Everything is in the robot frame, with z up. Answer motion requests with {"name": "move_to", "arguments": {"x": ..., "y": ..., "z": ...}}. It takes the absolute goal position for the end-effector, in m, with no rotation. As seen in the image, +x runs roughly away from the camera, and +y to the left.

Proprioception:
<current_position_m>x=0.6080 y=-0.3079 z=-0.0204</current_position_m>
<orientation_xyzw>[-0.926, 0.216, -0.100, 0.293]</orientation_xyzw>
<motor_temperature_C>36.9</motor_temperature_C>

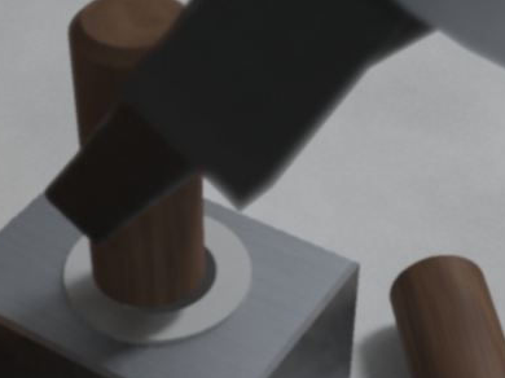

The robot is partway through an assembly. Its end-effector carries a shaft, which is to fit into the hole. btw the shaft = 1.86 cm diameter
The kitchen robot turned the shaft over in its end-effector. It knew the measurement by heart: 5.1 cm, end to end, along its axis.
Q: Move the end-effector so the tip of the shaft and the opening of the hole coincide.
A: {"name": "move_to", "arguments": {"x": 0.6124, "y": -0.3088, "z": -0.0236}}
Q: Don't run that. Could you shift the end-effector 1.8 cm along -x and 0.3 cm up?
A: {"name": "move_to", "arguments": {"x": 0.5900, "y": -0.3079, "z": -0.0174}}
